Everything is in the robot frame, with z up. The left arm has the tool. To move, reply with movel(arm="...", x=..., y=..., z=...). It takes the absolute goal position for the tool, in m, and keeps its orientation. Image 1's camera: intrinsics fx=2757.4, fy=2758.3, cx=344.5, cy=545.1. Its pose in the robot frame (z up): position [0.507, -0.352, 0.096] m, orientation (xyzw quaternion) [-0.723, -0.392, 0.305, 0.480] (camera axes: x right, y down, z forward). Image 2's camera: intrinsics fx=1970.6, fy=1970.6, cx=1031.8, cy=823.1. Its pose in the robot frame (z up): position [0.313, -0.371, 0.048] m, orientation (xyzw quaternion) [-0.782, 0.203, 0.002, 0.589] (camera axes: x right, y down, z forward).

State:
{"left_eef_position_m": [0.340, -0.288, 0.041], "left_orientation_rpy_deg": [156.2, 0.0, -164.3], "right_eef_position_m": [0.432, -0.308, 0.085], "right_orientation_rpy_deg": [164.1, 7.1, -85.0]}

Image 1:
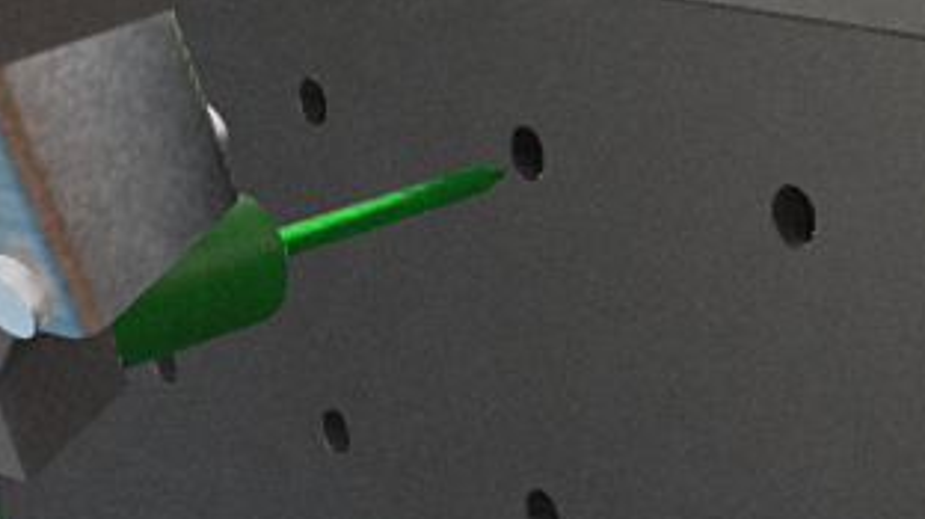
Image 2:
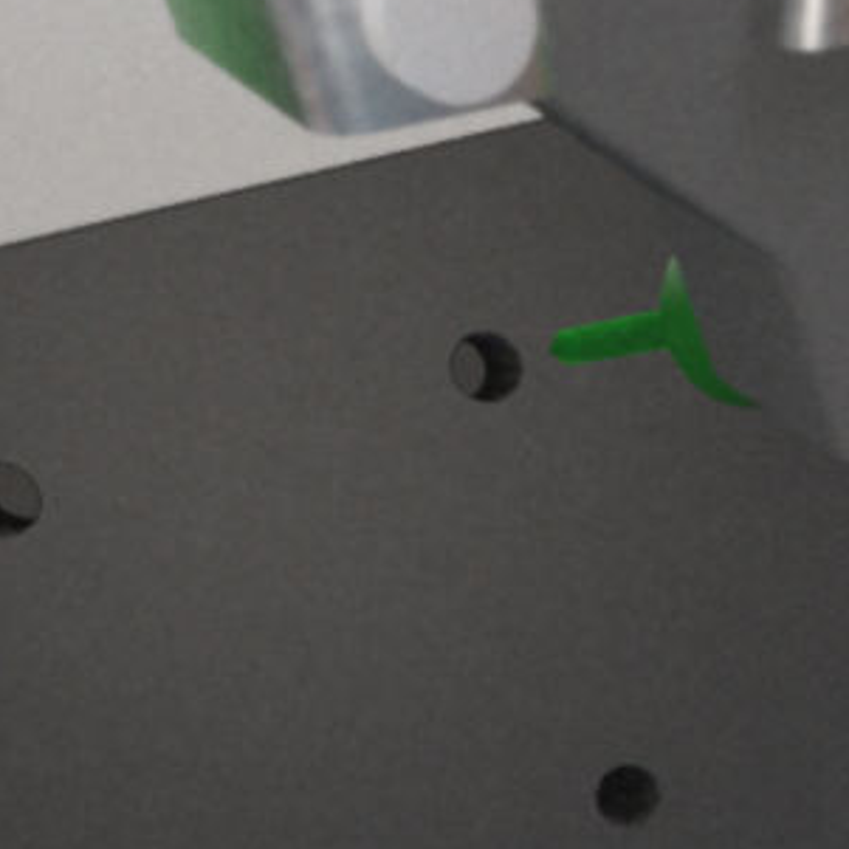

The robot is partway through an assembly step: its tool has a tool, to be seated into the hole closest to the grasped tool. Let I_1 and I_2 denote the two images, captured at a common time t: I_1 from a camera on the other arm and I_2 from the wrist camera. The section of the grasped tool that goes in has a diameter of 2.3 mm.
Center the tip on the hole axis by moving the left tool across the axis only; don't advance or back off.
movel(arm="left", x=0.336, y=-0.288, z=0.041)
